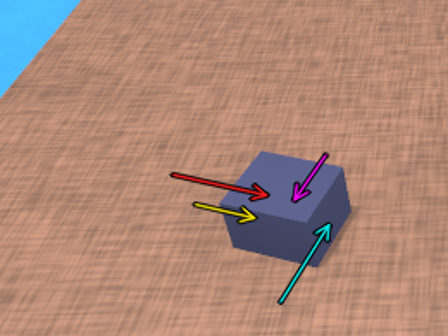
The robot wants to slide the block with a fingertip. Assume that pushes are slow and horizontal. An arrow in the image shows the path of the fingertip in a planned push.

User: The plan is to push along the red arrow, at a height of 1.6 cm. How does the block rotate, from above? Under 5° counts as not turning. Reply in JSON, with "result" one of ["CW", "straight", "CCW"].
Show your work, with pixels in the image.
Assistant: The push goes from (172, 174) to (266, 195).
In the image, it goes mostly right.
The center of mass is at (288, 207). Projected to the push's height, it's at (286, 199).
The push's line passes through the center of mass.
Pushing right, through the center of mass, slides it with almost no turn.
Answer: {"result": "straight"}
